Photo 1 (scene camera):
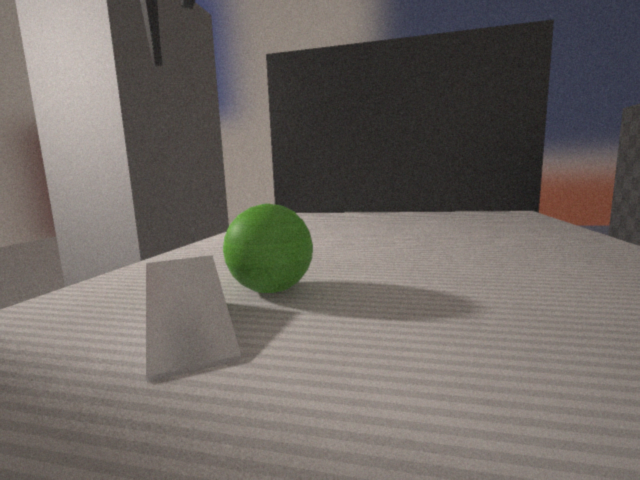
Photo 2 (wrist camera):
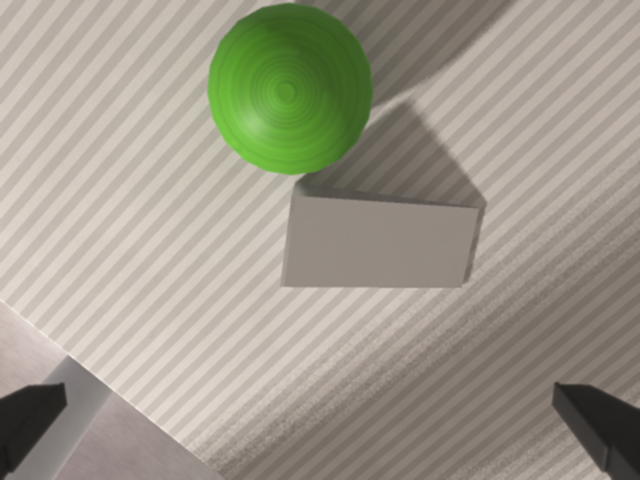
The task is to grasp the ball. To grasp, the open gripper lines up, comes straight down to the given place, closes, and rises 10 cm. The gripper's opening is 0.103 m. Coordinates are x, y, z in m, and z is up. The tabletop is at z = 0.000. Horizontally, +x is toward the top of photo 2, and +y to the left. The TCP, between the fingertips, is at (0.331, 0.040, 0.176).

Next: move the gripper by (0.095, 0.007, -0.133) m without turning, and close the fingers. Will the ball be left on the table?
Yes.

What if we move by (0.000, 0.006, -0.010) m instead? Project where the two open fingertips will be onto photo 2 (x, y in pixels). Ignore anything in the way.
(57, 371) and (508, 370)

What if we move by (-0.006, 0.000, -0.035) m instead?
(125, 345) and (497, 344)

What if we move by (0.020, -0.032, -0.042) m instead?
(241, 246) and (613, 246)

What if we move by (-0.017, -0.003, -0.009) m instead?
(107, 435) and (542, 435)

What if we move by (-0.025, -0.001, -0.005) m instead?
(91, 476) and (534, 476)
